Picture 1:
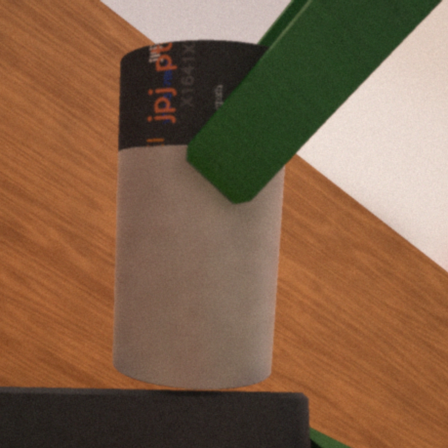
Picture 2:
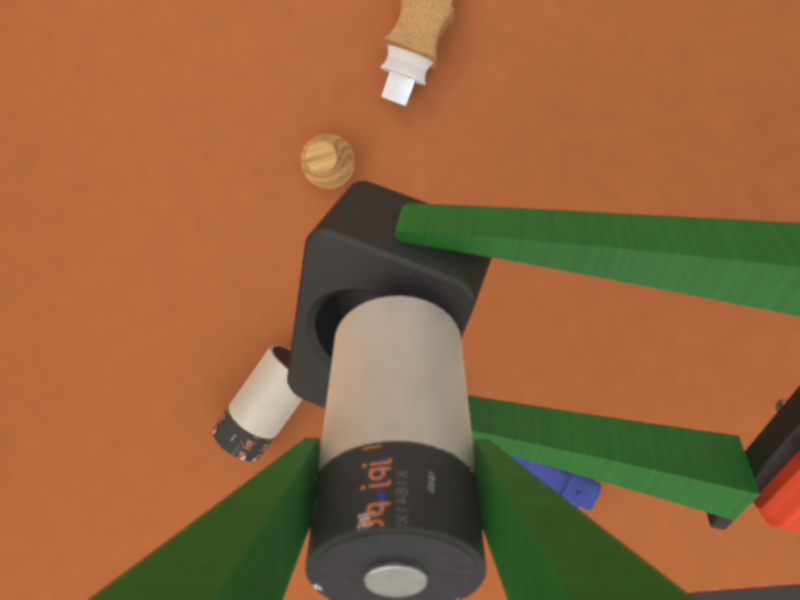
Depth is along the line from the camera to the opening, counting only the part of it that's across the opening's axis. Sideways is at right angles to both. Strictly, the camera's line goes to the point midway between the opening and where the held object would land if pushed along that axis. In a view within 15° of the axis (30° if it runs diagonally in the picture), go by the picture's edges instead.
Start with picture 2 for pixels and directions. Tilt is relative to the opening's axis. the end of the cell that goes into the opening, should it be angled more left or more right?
right
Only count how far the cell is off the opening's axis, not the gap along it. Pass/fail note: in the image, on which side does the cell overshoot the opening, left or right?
Right
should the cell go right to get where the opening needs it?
no
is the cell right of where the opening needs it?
yes
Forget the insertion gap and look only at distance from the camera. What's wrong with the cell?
Too close to the camera.
